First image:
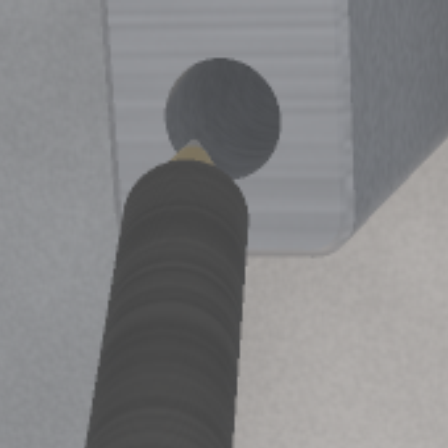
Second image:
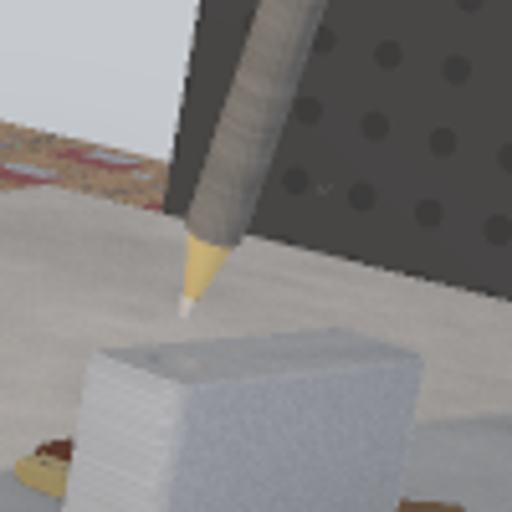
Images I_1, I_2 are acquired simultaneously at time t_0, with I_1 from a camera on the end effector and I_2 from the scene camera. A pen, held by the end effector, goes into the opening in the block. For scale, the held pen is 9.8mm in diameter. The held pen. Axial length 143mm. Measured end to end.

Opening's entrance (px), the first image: (222, 119)
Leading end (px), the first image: (194, 145)
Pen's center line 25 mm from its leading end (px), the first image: (180, 266)
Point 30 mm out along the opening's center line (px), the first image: (100, 219)
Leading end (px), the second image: (184, 317)
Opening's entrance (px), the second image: (176, 362)
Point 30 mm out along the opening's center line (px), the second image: (209, 183)
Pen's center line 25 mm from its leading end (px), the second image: (230, 184)
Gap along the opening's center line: 8 mm
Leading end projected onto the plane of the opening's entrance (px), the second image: (176, 362)
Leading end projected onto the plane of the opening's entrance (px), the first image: (223, 121)

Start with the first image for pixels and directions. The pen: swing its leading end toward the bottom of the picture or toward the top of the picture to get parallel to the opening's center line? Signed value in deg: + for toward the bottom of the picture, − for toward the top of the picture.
+5

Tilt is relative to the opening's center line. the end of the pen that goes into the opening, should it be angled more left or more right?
right

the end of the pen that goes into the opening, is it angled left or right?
left
